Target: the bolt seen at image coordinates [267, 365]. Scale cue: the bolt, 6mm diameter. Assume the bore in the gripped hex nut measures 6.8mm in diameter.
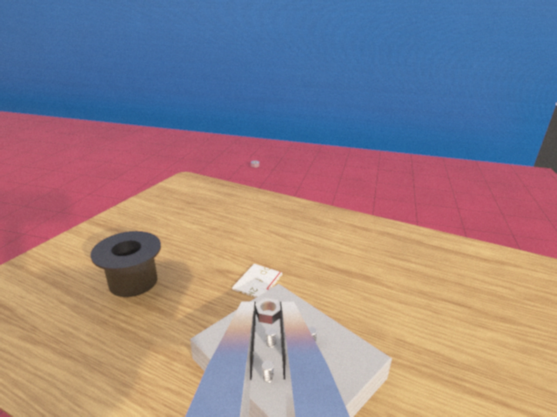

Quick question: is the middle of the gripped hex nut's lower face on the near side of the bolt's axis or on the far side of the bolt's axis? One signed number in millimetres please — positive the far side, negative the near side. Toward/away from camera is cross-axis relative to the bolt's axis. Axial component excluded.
-7
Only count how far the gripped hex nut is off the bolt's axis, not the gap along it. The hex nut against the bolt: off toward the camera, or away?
toward the camera
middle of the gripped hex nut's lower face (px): (268, 315)
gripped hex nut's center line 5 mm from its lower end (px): (268, 306)
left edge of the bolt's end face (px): (261, 365)
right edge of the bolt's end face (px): (273, 365)
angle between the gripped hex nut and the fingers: 73.0°
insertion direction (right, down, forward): [-0.02, 0.87, 0.49]
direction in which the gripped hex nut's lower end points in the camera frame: [-0.02, 0.88, 0.47]
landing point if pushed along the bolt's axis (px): (267, 377)
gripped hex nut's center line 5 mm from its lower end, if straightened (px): (268, 306)
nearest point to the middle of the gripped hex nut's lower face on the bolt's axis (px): (268, 304)
